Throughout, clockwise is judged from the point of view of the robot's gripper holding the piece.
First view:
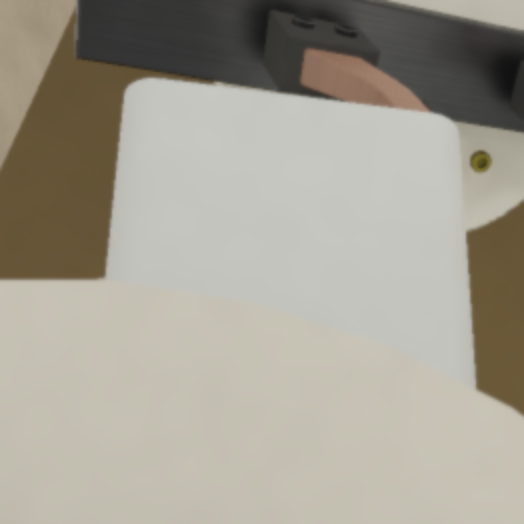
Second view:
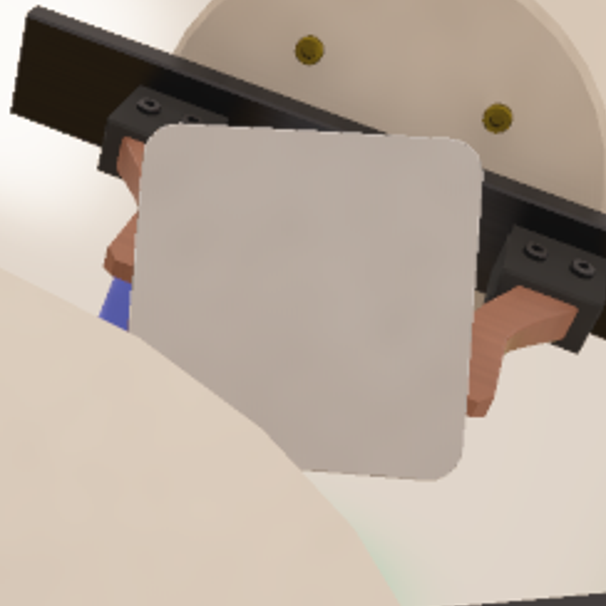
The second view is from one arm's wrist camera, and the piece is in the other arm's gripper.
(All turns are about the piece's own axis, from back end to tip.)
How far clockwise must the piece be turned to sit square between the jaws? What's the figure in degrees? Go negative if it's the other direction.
-17
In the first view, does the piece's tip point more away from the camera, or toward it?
away
